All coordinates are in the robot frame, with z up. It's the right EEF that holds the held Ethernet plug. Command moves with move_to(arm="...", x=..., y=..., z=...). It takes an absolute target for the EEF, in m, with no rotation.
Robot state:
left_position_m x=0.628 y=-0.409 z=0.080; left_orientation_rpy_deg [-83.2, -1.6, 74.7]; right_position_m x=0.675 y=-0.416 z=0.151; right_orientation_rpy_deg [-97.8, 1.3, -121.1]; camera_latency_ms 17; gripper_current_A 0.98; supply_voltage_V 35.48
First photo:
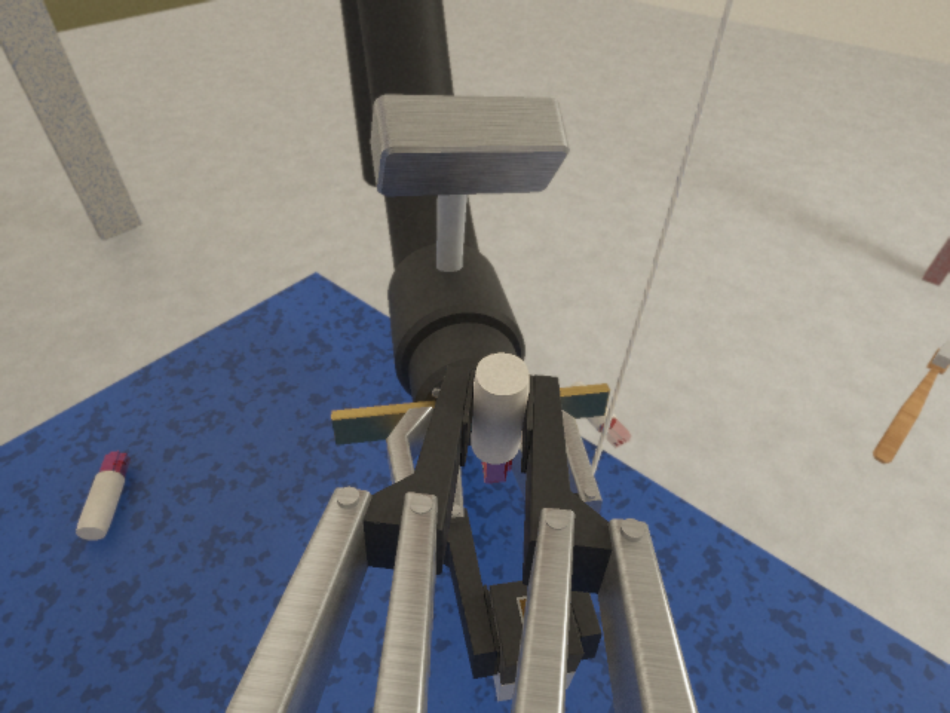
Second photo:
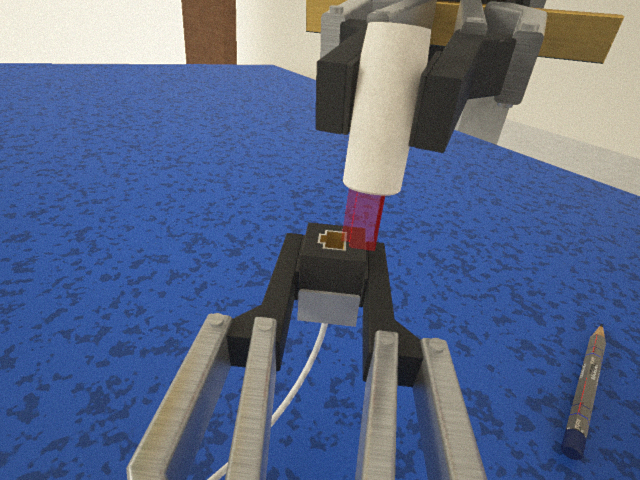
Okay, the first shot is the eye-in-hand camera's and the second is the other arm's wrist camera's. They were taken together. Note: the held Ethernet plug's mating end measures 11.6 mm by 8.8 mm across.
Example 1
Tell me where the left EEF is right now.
x=0.628 y=-0.409 z=0.080

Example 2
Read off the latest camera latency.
17 ms
